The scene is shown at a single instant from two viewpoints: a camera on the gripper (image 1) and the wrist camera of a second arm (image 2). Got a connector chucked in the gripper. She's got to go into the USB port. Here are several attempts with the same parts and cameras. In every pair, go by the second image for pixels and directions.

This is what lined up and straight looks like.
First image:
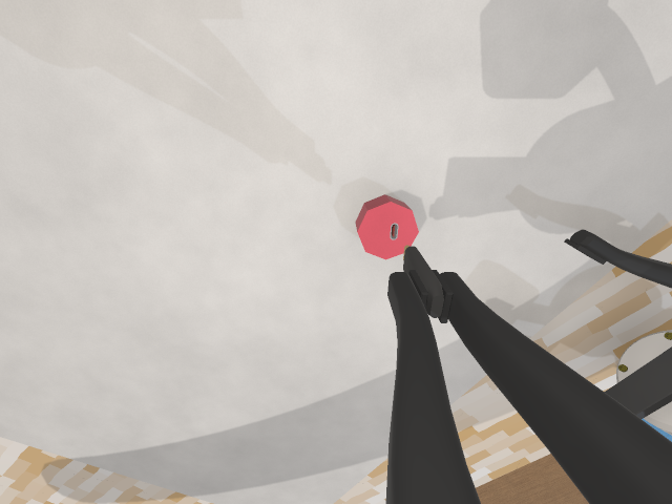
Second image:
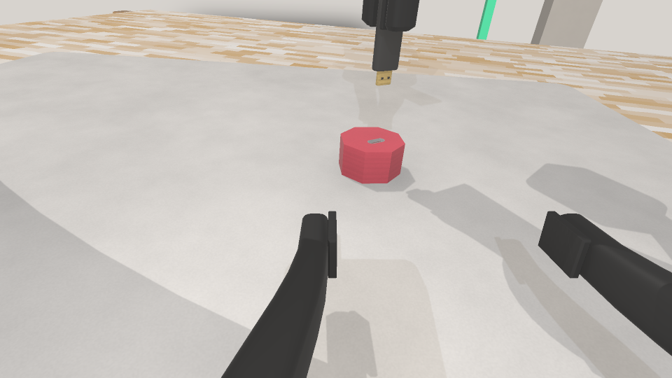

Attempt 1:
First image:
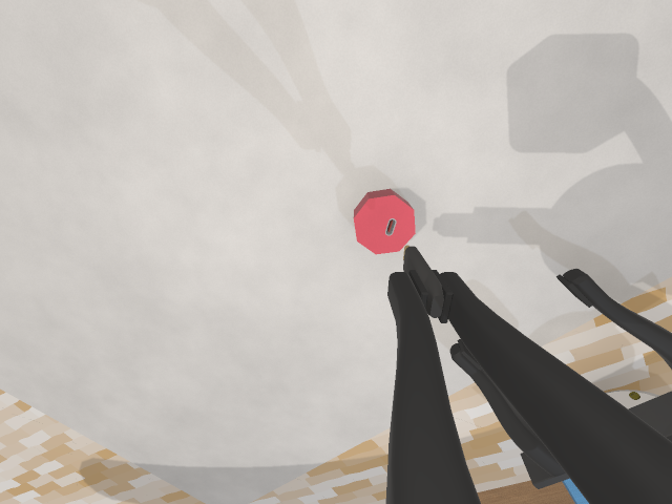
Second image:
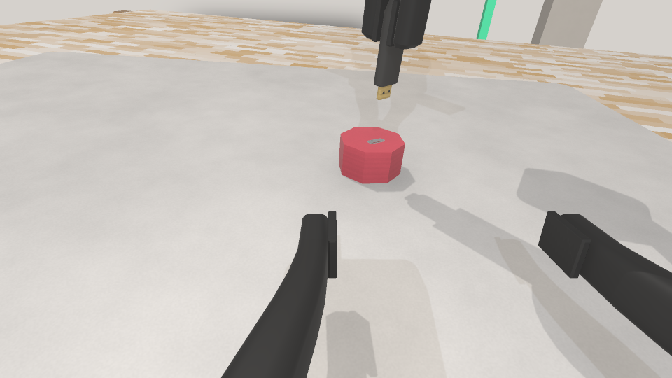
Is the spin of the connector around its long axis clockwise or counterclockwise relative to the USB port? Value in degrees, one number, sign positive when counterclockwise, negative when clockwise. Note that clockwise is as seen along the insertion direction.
13
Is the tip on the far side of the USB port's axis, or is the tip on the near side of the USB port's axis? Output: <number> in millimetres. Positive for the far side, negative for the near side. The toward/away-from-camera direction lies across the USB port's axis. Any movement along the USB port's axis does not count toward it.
-6
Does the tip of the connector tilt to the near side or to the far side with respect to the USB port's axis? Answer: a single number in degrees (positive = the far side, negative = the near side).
3
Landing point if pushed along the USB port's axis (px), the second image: [377, 146]
